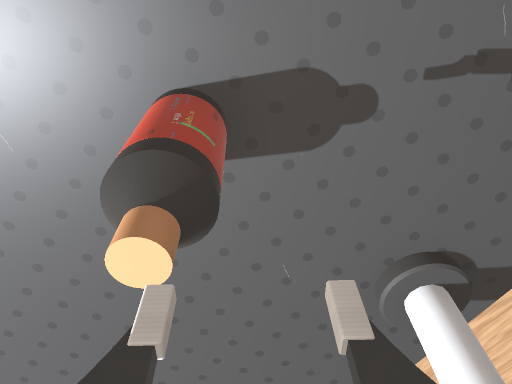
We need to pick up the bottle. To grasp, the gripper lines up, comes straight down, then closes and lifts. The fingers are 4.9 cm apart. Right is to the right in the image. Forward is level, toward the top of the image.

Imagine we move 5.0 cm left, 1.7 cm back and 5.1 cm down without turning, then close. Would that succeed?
Yes

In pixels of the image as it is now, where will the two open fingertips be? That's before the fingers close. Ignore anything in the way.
[88, 239] and [195, 236]
